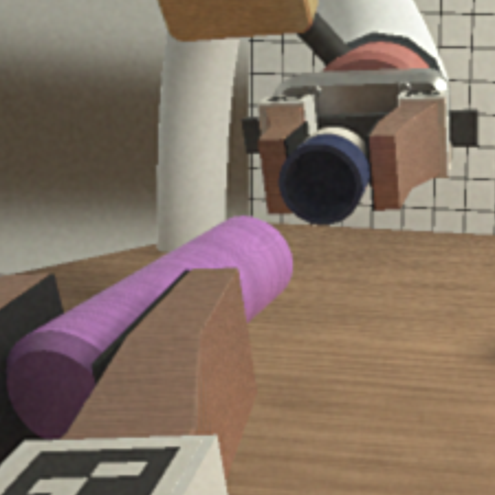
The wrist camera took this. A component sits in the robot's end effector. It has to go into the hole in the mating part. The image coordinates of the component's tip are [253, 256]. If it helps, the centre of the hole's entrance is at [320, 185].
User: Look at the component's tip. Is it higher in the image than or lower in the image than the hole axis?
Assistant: lower
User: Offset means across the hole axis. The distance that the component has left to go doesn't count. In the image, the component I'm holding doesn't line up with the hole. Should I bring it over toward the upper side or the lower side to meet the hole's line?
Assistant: upper
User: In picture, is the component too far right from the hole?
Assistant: No
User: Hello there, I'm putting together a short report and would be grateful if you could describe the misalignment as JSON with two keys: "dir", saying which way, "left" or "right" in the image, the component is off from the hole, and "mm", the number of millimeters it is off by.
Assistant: {"dir": "left", "mm": 5.0}
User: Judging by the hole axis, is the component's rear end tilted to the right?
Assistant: no
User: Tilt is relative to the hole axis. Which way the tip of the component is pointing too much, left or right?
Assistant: It points too much to the right.
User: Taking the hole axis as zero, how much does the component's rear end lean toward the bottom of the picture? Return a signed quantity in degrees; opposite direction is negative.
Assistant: -0.4
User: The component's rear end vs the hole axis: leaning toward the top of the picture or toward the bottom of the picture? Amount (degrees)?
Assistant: up, 0.4°
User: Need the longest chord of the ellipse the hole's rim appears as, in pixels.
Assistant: 73 px
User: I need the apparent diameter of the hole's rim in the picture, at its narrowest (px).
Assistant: 67 px
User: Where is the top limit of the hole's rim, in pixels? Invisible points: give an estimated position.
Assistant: [318, 150]
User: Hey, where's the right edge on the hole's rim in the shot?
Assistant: [356, 185]
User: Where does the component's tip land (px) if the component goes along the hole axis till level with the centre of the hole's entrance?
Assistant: [303, 194]
